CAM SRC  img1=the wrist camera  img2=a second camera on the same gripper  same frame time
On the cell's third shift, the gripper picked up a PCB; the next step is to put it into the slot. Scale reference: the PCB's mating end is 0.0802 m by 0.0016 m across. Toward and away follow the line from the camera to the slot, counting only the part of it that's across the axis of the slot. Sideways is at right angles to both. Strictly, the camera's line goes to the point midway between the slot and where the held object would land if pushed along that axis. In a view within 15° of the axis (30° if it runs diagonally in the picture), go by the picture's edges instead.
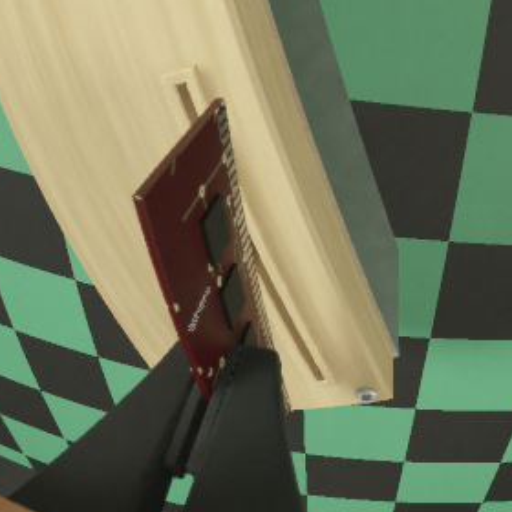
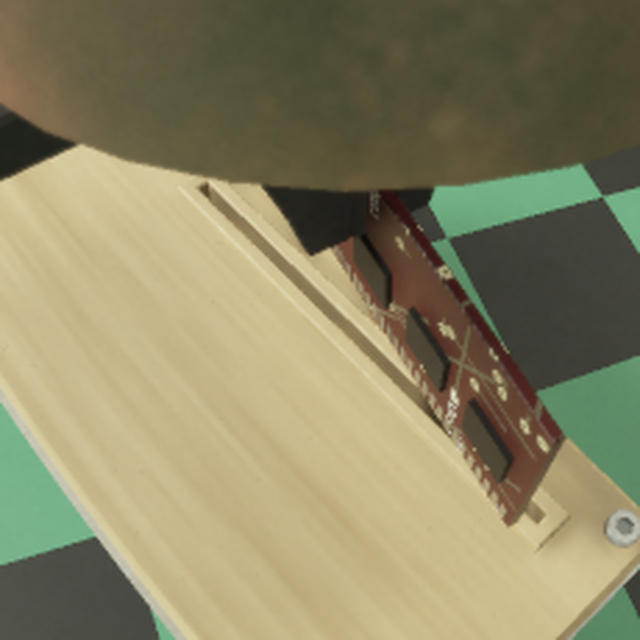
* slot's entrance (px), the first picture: [256, 261]
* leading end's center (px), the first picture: [256, 285]
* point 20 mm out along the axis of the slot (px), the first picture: [234, 328]
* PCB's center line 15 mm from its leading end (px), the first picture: [235, 340]
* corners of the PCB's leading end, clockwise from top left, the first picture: [217, 107], [226, 107], [290, 401], [283, 400]
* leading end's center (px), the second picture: [366, 295]
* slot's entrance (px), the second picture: [355, 333]
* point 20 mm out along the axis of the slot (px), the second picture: [360, 257]
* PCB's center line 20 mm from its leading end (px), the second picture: [366, 214]
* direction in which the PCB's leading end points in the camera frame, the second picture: [0.01, 0.45, 0.89]
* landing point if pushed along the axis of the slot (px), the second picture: [363, 325]
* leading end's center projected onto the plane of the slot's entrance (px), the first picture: [264, 259]
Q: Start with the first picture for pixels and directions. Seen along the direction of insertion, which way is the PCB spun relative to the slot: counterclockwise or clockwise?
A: It's spun clockwise.
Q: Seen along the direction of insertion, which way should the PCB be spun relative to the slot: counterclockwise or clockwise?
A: It should be spun counterclockwise.
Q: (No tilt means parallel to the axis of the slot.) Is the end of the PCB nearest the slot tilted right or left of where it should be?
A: right
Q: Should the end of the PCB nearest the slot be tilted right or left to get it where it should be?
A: left
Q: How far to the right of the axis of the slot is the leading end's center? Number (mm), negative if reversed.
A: +1.5
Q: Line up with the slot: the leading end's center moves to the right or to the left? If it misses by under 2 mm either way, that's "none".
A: none
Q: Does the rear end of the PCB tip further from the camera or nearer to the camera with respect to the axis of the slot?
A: further
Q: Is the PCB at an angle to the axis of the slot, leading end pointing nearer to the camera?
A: yes
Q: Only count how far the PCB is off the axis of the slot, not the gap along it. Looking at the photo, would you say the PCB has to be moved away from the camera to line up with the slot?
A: Yes
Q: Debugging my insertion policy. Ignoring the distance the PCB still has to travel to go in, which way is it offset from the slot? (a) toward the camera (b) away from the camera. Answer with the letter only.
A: a
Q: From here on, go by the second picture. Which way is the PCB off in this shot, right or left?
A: It's off to the right.
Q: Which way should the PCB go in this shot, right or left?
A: It should go left.
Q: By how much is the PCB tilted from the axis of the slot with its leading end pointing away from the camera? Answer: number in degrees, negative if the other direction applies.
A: +2
